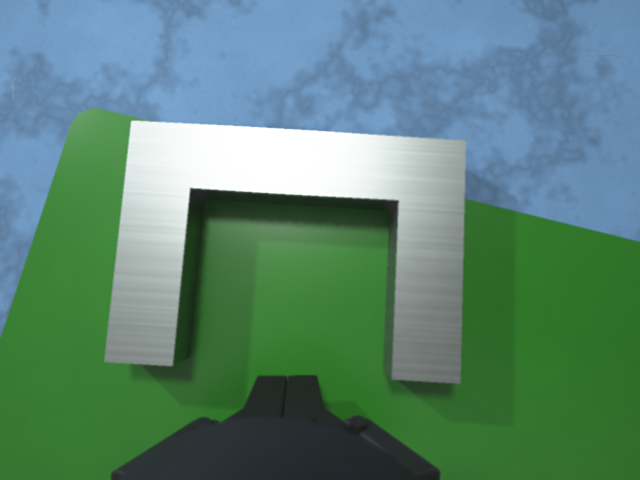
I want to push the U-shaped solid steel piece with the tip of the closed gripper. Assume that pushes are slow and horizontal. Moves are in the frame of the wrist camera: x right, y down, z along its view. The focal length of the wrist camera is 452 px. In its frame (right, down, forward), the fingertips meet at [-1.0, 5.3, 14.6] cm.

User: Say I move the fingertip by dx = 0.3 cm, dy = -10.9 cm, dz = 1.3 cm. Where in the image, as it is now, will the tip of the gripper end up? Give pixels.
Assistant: [298, 82]

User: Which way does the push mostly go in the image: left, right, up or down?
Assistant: up

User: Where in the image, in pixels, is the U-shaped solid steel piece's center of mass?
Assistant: [293, 225]

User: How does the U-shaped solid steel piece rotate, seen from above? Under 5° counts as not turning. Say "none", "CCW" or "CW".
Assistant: none

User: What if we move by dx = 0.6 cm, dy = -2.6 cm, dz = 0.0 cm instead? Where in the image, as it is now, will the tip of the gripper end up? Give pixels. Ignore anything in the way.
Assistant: [307, 326]

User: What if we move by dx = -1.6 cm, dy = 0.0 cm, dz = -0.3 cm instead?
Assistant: [238, 408]

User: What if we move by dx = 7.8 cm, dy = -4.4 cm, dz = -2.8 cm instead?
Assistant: [580, 275]

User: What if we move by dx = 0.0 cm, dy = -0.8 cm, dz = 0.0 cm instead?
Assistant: [288, 379]
